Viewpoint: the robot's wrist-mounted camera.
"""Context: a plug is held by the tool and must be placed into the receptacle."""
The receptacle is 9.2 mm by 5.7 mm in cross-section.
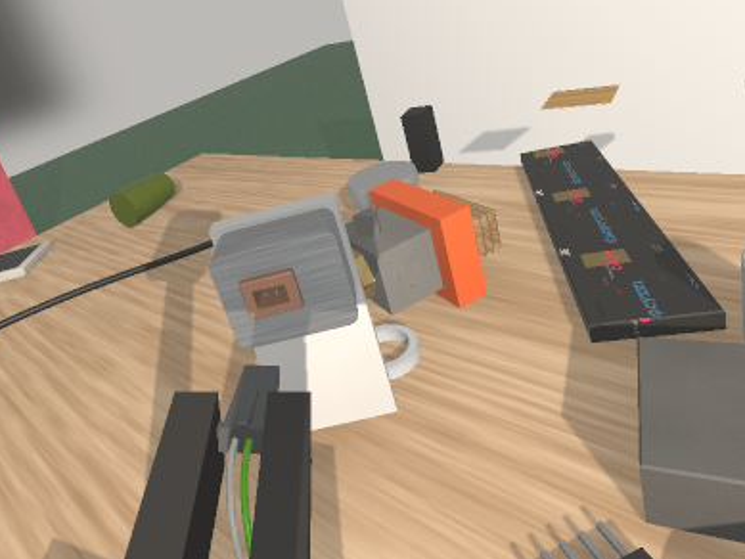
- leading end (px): [262, 374]
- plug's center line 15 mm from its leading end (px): [250, 412]
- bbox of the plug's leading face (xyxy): [244, 363, 280, 384]
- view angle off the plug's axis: 34°
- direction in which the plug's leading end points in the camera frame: [0.07, -0.23, 0.97]
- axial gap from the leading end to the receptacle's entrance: 15.7 mm
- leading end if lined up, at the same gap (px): [265, 331]
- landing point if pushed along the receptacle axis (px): [267, 336]

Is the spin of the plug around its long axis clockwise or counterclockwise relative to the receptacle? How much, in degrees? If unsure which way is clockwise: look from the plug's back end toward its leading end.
16° clockwise

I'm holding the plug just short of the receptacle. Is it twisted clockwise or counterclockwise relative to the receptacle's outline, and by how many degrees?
Clockwise, 16 degrees.

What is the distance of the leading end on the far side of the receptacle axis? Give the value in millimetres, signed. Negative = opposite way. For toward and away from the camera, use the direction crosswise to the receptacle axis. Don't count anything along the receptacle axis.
12.8

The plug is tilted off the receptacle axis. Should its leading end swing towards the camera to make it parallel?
yes

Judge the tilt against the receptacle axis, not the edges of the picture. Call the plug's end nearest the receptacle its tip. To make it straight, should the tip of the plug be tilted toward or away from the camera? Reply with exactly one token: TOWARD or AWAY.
TOWARD

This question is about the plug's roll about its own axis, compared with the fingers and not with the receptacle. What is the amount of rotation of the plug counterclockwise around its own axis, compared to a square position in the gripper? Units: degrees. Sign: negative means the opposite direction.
0
